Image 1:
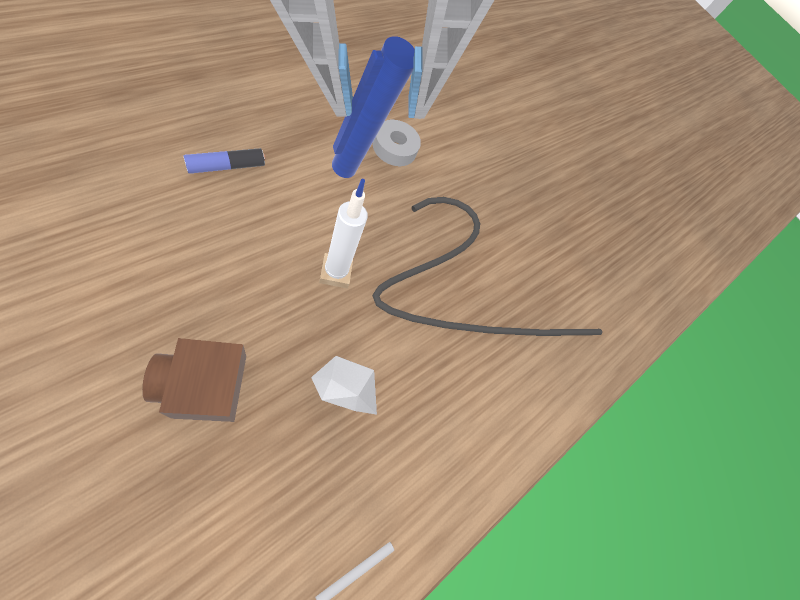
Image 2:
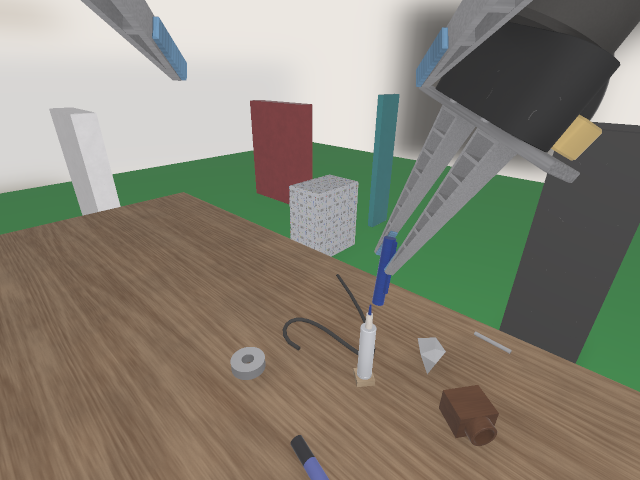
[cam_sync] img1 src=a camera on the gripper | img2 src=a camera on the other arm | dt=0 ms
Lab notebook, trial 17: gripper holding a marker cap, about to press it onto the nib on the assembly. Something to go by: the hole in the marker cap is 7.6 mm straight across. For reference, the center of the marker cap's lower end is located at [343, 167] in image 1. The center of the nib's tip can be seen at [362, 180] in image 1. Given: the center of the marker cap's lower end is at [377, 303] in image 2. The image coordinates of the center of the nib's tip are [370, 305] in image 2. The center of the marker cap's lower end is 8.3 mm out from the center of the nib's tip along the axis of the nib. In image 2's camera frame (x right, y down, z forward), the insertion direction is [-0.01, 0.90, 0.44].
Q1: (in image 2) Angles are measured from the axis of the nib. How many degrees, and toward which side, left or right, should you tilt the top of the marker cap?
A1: 4 degrees, left

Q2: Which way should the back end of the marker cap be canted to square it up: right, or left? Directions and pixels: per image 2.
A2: It should be canted left.

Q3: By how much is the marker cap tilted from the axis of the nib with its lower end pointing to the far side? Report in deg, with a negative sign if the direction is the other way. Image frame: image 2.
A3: -10

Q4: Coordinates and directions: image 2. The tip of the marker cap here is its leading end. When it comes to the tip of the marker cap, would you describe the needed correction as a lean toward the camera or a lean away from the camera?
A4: Away

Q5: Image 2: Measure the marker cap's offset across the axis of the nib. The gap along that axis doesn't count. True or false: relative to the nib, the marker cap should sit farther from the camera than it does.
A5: True

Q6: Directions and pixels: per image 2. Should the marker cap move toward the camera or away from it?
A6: away
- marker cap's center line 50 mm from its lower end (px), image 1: [393, 68]
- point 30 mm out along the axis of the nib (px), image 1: [379, 123]
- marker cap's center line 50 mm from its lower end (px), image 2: [388, 244]
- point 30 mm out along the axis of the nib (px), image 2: [373, 274]
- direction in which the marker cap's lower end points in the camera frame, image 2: [-0.12, 0.95, 0.29]
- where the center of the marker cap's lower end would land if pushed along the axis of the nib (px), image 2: [376, 311]
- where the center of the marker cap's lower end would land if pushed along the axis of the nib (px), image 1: [340, 181]
